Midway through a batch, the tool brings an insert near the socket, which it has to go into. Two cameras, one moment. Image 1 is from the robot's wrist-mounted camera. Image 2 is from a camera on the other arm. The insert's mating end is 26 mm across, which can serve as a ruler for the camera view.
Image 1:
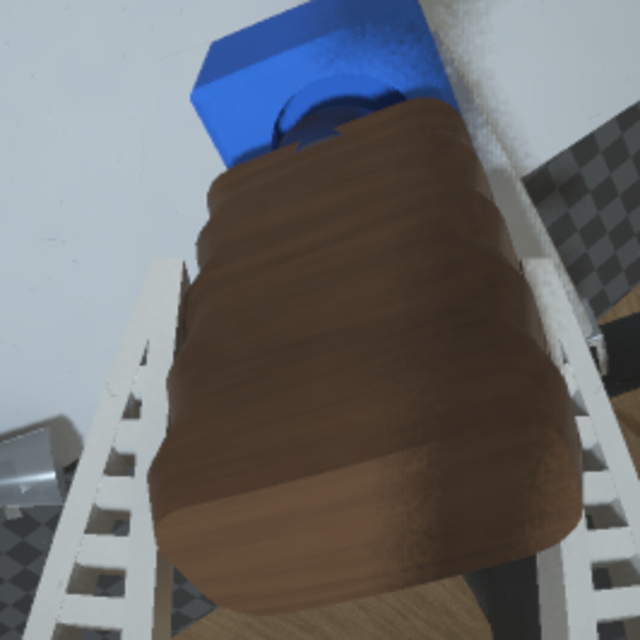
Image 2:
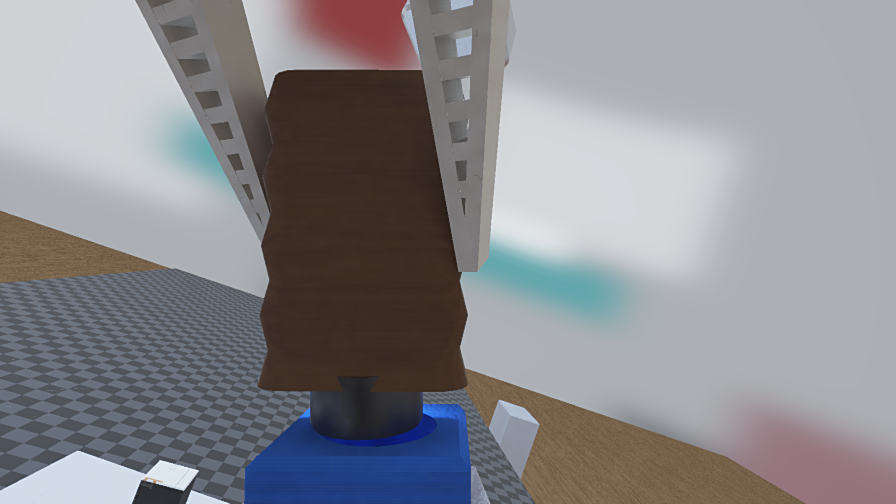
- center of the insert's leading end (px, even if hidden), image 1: (343, 168)
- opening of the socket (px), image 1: (348, 145)
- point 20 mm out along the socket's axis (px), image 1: (352, 199)
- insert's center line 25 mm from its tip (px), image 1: (349, 244)
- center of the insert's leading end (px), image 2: (367, 420)
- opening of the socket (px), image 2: (378, 424)
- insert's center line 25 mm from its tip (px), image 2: (368, 313)
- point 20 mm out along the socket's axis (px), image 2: (379, 341)
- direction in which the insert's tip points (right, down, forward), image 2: [0.00, 1.00, -0.05]
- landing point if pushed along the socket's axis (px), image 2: (367, 429)
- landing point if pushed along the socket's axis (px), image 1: (343, 163)
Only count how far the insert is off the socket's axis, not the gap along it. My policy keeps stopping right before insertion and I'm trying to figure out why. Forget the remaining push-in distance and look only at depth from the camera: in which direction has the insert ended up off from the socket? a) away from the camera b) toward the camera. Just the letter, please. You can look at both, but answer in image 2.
b
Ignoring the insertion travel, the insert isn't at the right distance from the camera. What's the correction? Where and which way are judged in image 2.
Move it farther from the camera.
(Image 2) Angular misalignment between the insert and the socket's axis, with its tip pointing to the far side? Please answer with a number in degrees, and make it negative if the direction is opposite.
0
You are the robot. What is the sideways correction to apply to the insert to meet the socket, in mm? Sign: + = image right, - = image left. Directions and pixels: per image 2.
+2.7 mm
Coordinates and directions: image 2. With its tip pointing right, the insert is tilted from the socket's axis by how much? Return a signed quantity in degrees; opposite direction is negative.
0
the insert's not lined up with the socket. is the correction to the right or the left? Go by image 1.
to the right
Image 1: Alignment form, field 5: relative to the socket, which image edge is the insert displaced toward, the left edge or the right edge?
Left edge
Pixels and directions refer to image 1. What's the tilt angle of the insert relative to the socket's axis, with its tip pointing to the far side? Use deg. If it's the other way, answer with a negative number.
0
